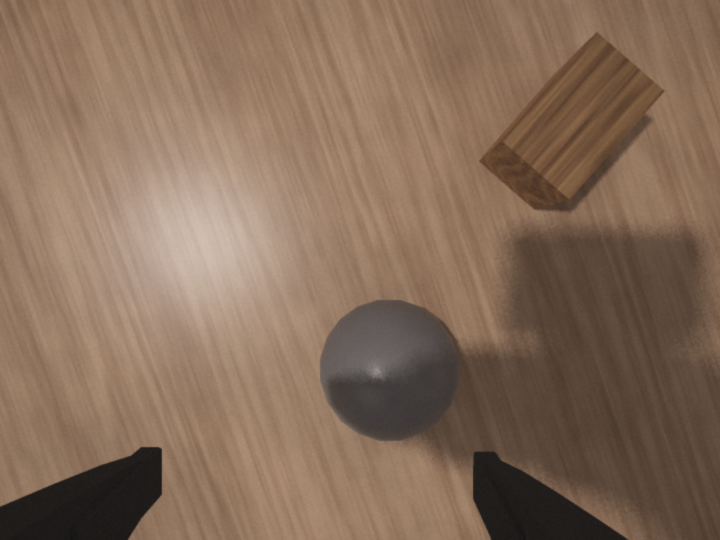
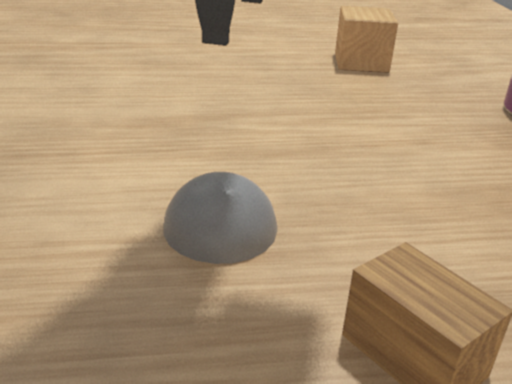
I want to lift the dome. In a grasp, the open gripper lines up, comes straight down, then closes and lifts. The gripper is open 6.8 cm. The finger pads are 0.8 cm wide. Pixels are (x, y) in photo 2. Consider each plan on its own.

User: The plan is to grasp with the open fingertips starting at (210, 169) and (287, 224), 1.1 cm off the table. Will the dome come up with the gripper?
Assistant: No.

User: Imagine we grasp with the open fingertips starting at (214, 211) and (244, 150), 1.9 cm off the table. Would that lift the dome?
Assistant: No
